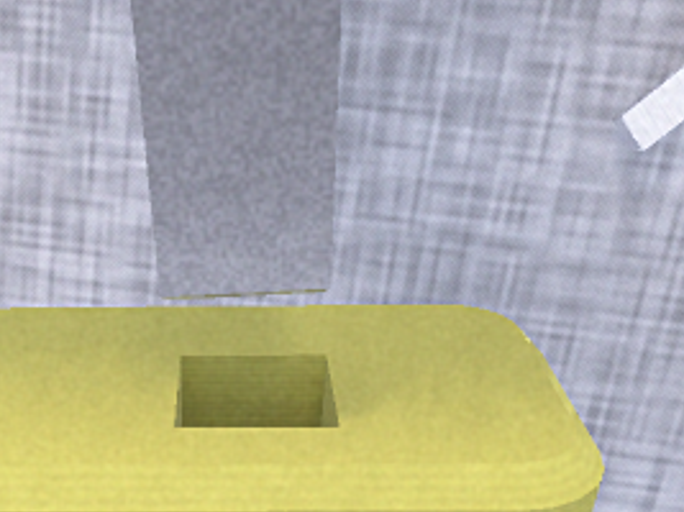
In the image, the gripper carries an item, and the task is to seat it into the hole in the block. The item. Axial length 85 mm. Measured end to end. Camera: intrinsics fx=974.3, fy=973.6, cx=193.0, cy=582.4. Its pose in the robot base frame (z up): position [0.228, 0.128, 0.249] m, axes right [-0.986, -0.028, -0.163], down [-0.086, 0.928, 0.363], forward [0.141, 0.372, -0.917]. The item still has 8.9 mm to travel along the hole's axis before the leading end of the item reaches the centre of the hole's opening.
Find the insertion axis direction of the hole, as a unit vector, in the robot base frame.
[0.00, 0.96, -0.28]

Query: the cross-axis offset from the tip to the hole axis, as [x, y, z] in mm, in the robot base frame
[-0.5, -0.7, -2.4]

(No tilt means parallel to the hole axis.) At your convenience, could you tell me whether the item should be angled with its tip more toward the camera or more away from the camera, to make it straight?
Toward

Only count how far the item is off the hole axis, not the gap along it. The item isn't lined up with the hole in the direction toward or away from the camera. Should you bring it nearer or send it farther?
Farther

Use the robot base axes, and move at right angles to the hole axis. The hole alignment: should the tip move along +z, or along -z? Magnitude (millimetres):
-z, 2 mm

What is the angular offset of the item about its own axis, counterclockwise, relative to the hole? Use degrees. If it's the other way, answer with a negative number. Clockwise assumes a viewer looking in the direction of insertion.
0

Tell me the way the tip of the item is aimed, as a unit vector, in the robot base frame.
[-0.03, 0.91, -0.40]

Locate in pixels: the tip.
(243, 259)

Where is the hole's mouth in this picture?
(254, 389)

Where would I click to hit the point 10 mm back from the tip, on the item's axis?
(237, 59)

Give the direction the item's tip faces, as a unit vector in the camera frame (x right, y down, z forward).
[0.07, 0.71, 0.71]

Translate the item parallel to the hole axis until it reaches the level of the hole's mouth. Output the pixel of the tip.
(241, 407)

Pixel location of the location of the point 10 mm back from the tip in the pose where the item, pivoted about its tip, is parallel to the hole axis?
(246, 52)
